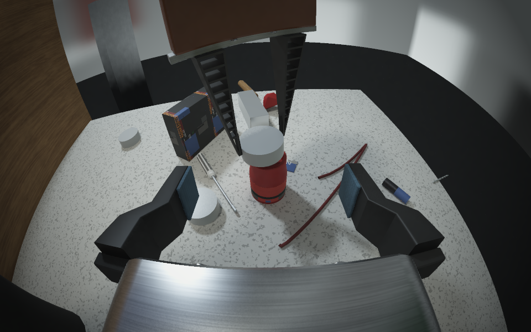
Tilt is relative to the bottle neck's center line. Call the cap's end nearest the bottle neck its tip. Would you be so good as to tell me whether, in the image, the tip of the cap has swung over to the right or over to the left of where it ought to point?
It has swung 4° over to the right.
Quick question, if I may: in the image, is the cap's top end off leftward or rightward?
It is off 4° leftward.
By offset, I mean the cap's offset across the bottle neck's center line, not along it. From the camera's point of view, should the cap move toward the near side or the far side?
Toward the far side.
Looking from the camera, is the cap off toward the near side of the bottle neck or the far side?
Near side
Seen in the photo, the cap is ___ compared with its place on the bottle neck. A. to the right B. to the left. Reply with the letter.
B
